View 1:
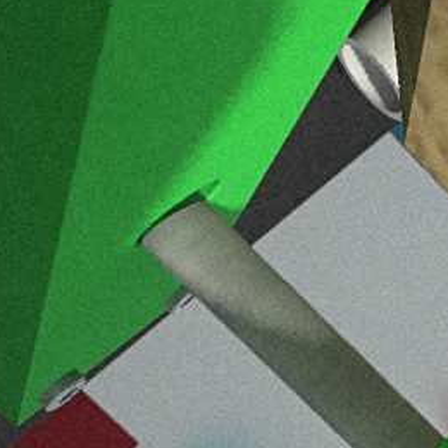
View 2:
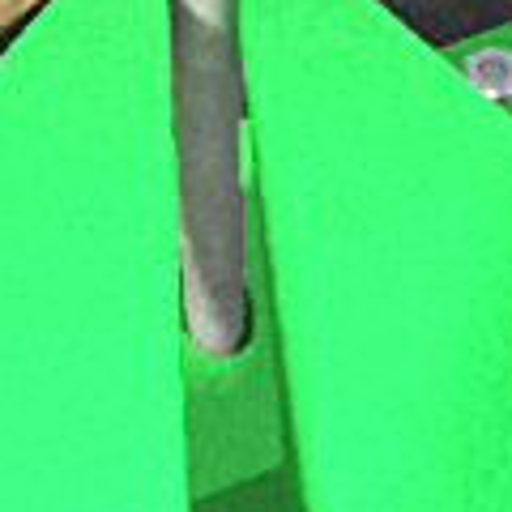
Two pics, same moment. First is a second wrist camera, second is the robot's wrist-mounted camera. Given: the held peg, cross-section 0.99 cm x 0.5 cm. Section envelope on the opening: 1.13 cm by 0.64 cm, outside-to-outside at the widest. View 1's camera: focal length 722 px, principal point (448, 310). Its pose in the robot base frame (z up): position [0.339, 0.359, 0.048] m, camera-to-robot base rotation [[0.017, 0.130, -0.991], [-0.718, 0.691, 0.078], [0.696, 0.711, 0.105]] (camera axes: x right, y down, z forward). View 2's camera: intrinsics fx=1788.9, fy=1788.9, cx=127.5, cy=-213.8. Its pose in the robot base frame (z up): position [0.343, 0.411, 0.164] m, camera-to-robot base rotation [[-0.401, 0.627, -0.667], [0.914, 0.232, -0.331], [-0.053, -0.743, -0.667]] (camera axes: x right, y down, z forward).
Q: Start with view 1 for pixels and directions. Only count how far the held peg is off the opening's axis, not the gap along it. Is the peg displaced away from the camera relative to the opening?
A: No

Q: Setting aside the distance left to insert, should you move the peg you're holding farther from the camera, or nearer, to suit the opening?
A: Farther

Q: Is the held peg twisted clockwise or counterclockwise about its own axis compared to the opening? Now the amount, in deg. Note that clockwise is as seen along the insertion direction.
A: clockwise, 21 deg

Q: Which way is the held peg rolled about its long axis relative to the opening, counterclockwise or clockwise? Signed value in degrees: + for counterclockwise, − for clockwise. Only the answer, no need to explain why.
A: -21

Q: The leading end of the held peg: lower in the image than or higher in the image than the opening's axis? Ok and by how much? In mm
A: lower, 1.1 mm
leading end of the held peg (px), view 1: (172, 220)
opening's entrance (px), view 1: (181, 212)
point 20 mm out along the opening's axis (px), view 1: (323, 353)
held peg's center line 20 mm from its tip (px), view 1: (317, 361)
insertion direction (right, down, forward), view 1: [-0.70, -0.71, -0.10]
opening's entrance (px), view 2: (209, 295)
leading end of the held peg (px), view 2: (214, 308)
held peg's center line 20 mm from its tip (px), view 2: (209, 163)
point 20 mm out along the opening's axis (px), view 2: (203, 153)
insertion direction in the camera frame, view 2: [0.05, 0.74, 0.67]
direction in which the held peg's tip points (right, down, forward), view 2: [0.05, 0.75, 0.66]
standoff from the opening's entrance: 0.2 mm
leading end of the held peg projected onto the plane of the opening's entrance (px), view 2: (214, 309)
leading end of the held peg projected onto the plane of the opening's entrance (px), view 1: (171, 219)

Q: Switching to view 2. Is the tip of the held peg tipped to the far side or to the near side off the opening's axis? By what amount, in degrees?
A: 0 deg
